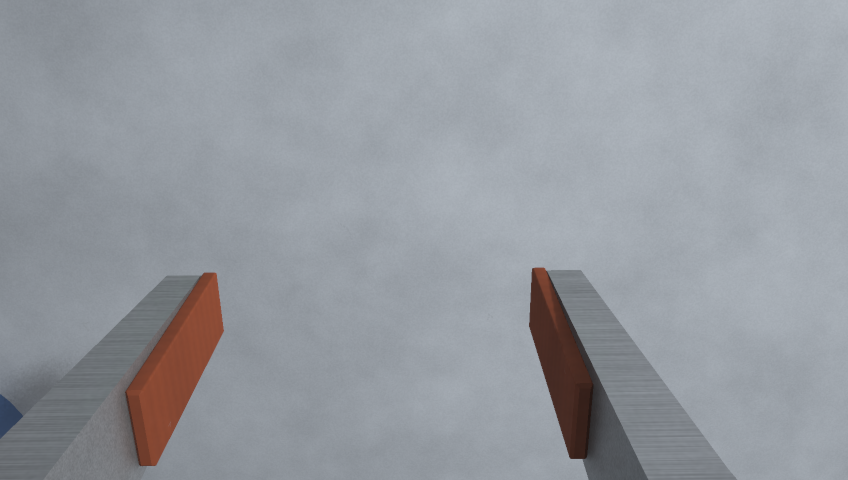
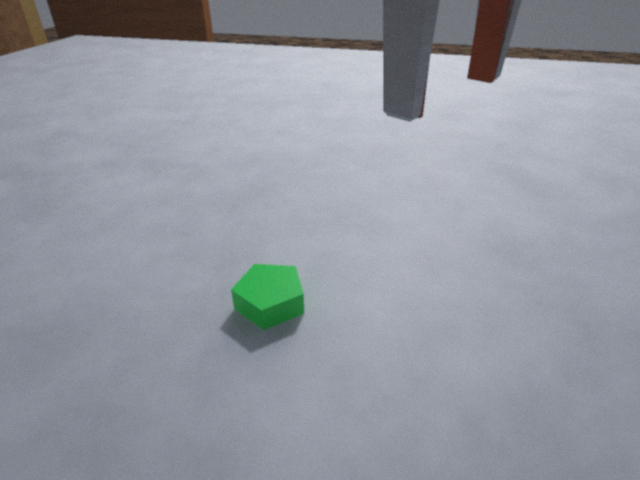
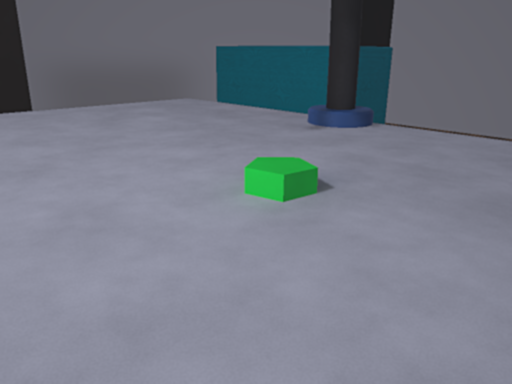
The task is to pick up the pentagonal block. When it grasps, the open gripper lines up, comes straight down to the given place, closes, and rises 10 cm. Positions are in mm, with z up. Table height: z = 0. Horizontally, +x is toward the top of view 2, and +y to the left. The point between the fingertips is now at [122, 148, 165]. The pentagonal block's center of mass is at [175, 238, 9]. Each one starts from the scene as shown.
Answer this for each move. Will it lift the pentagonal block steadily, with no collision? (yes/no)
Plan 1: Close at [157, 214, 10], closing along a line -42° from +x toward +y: no
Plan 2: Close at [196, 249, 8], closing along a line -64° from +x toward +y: no
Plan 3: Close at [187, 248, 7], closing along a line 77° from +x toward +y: no
